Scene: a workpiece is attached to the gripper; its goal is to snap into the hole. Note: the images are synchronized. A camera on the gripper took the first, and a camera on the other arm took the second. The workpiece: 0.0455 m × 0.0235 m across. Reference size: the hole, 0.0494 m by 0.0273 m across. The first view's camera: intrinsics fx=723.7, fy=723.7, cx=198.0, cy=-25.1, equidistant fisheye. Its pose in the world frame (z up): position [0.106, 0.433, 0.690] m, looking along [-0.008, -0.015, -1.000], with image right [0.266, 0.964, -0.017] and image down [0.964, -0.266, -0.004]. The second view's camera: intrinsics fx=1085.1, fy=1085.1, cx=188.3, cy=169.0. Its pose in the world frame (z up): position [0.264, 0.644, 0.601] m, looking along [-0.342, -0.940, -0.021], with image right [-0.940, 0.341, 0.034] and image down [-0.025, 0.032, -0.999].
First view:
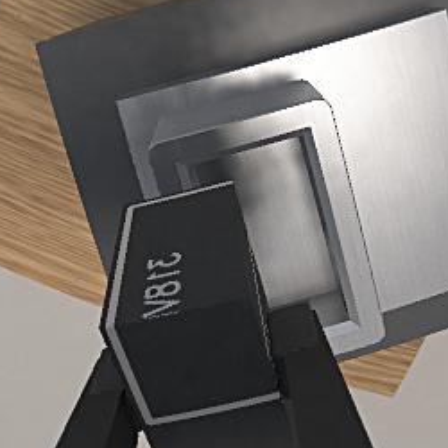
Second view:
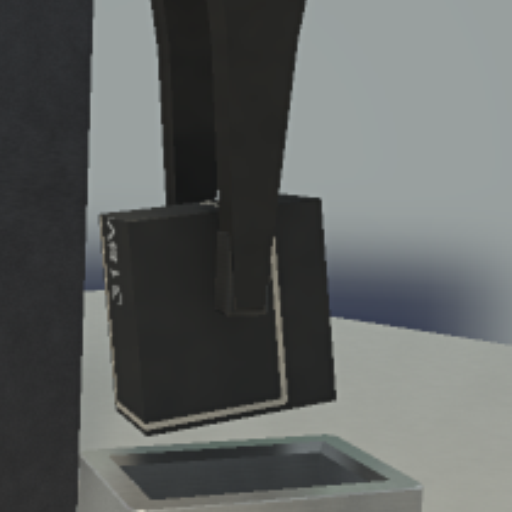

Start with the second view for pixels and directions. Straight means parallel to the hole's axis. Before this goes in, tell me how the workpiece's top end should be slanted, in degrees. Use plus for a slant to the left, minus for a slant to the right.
-6.6°
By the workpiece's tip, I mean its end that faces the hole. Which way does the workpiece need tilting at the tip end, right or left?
Left
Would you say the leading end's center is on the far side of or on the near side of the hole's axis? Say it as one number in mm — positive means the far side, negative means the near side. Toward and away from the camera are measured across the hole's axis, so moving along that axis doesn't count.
14.6
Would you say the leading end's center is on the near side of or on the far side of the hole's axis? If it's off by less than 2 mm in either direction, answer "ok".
Far side
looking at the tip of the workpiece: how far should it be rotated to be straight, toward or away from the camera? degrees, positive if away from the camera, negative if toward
-2.6°
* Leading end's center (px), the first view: (206, 281)
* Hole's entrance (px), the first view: (272, 251)
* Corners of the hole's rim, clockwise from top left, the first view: (186, 168), (304, 136), (351, 324), (241, 353)
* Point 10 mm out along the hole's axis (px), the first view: (276, 267)
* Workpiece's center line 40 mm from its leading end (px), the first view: (211, 396)
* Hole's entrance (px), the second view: (246, 467)
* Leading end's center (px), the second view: (224, 406)
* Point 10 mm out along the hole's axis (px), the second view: (247, 421)
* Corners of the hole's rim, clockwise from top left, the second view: (118, 457), (319, 443), (378, 478), (157, 496)
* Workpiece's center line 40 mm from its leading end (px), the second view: (210, 233)
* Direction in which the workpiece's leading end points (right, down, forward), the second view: [0.08, 0.99, 0.06]
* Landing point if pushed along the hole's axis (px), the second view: (223, 447)
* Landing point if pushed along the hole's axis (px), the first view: (206, 264)
